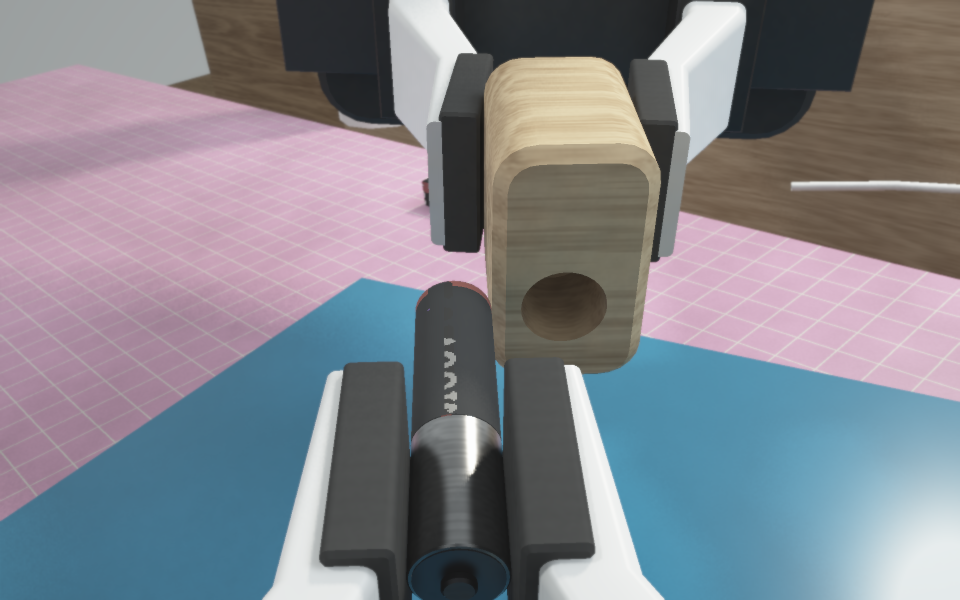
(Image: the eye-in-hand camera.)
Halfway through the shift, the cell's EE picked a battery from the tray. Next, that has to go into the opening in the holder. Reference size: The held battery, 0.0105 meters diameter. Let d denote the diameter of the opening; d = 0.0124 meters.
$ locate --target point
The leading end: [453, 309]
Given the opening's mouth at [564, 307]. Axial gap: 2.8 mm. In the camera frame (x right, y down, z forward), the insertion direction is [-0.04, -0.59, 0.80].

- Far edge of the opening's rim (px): [566, 340]
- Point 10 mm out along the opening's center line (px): [572, 353]
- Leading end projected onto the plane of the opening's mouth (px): [453, 297]
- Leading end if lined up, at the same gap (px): [566, 320]
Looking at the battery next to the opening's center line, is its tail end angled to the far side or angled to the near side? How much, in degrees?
0°
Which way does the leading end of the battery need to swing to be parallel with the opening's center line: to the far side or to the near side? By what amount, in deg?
0°
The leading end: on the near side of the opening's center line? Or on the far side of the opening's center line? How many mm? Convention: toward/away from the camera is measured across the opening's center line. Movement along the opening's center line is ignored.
4 mm to the near side
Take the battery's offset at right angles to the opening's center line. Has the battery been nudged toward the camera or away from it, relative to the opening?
Toward it
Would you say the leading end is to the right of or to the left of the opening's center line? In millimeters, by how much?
15 mm left
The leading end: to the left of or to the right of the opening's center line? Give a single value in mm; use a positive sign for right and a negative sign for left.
-15
